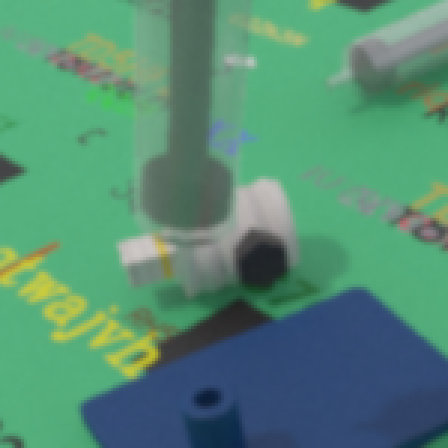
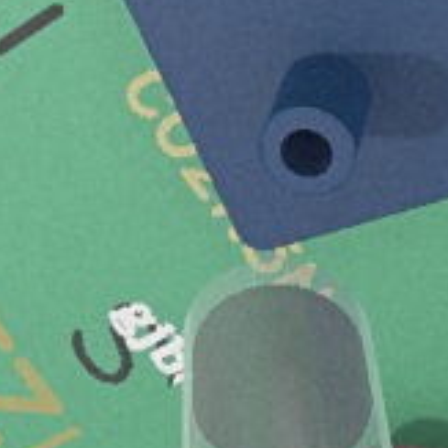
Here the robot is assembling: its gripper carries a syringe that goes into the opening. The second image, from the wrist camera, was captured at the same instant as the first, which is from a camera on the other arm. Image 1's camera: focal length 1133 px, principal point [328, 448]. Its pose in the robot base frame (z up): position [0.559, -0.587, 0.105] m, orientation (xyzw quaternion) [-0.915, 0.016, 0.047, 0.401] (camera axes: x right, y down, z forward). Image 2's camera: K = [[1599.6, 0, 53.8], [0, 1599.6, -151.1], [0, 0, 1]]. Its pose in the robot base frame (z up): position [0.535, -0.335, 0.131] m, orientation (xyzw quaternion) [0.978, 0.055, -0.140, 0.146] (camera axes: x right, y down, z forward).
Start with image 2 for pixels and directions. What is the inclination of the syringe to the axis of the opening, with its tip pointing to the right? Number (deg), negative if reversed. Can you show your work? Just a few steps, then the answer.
Tip at [269, 264]
20 mm back along its center line: [281, 394]
If it were straight, that would be at [230, 383]
The difference has a component of 51.2 px to the right
At about 12.03 px/mm, that's 51.2 / 12.03 = 4.3 mm
Its back end leans asin(4.3 / 20) = 12° that way, so its tip points to the left
=> -12
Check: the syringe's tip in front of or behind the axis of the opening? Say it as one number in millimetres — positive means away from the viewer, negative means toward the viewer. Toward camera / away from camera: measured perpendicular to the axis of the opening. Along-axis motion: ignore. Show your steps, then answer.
Image 2: tip at [269, 264], opening at [306, 153]
Image 1: tip at [183, 279], opening at [207, 398]
Let g be the gap along the axis, d the offset away from image 2's camera, and s the offset to the right in image 2
s ≈ -0.1 mm
In image 2 it looks 11.3 mm out along the axis: 0.46 g + 0.89 d = 11.3
In image 1 it looks 21.4 mm out along the axis: 0.78 g - 0.58 d - 0.24 s = 21.4
Solving: g = 26.6 mm, d = -1.1 mm
=> -1.1
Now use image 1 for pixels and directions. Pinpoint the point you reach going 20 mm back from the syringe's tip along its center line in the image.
[187, 180]
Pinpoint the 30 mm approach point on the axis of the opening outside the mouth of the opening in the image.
[178, 267]
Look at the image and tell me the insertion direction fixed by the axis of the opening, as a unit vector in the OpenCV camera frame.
[0.10, 0.73, 0.67]
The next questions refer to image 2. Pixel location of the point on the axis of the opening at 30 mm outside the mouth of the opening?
[260, 293]
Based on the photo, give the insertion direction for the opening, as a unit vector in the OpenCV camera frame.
[0.29, -0.27, 0.92]
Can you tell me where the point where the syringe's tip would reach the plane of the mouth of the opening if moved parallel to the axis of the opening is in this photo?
[308, 144]
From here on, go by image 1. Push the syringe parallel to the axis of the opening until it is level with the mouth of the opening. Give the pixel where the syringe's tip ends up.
[209, 394]
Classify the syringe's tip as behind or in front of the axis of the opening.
behind
